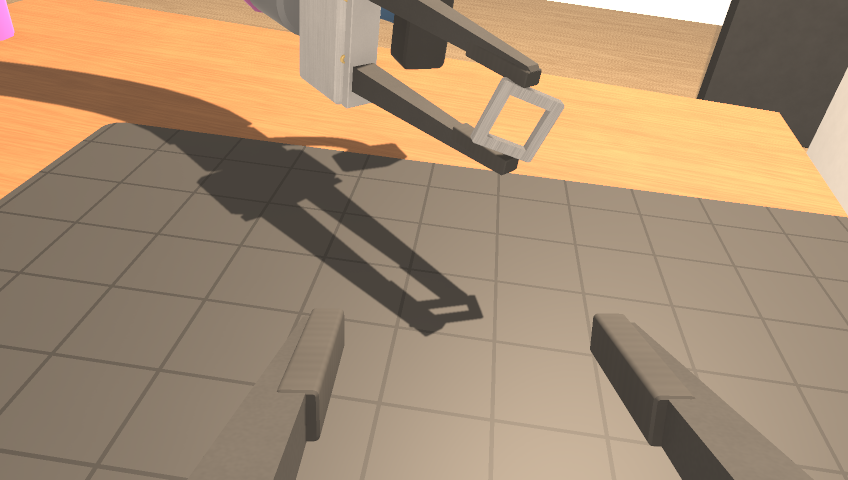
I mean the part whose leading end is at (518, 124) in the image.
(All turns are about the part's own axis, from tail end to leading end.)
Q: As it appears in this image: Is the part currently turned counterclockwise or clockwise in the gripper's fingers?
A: Clockwise
